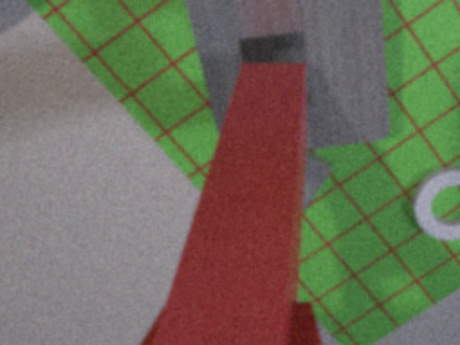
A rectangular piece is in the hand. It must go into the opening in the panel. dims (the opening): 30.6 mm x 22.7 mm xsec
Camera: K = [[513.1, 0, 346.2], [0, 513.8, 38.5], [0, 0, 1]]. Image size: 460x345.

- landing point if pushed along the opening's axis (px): (276, 81)
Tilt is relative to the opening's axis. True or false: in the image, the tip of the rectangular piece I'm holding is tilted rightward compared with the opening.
True
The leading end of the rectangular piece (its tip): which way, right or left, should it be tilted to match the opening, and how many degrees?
Left, 4.4°
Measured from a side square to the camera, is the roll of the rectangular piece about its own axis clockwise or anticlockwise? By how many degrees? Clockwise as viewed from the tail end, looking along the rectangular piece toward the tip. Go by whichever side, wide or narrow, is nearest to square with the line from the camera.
anticlockwise, 10.7°
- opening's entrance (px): (277, 73)
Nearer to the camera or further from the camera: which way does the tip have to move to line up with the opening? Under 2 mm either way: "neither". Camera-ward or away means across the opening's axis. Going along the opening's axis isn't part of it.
nearer
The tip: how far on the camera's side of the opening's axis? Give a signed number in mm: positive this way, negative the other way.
-3.0
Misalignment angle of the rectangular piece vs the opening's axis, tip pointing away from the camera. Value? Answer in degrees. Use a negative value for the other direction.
0.1
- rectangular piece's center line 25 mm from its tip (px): (268, 143)
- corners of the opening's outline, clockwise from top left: (237, 39), (303, 30), (314, 105), (252, 114)
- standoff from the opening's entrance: 11.5 mm
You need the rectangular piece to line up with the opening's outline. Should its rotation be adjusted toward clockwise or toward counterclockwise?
It should be adjusted toward counterclockwise.
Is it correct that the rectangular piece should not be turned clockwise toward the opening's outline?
Yes
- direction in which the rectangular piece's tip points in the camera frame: [-0.03, -0.42, 0.90]
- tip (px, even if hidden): (276, 98)
